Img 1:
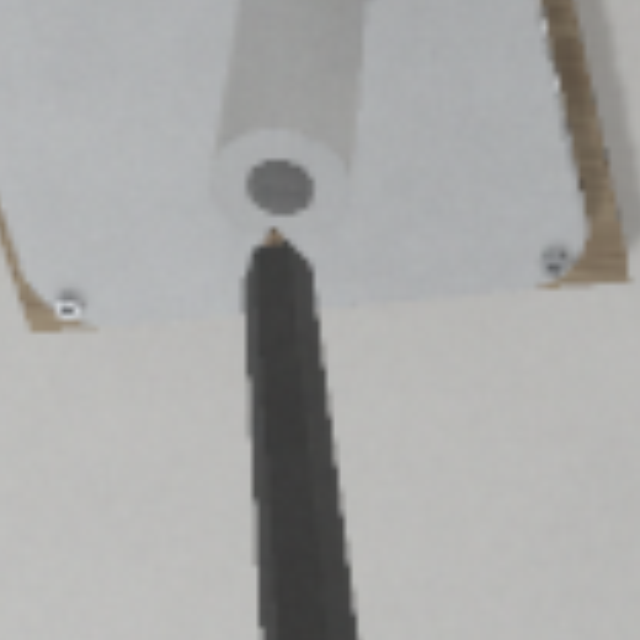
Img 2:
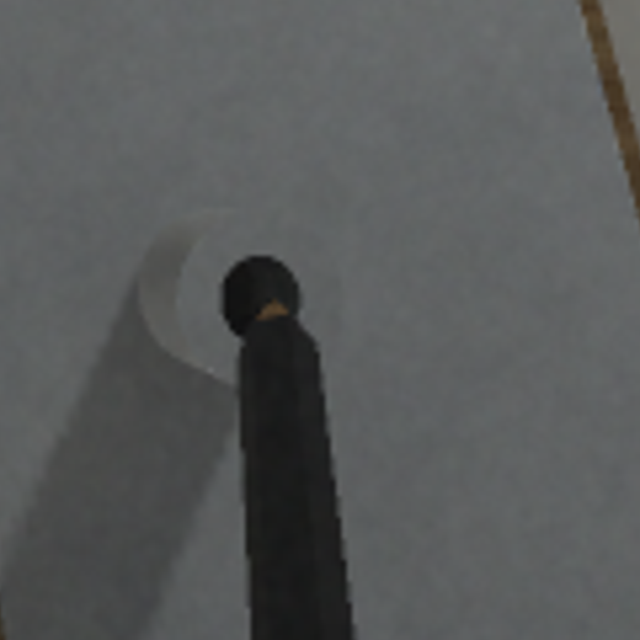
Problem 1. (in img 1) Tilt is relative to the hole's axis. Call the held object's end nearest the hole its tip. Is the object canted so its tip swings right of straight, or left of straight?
Left
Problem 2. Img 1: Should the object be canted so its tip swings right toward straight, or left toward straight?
Right
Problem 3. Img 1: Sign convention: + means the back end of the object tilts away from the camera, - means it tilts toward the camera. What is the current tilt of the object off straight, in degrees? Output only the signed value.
-21
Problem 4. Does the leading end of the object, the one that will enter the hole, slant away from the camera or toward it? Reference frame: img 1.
away
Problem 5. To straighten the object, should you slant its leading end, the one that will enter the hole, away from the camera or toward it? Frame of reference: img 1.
toward
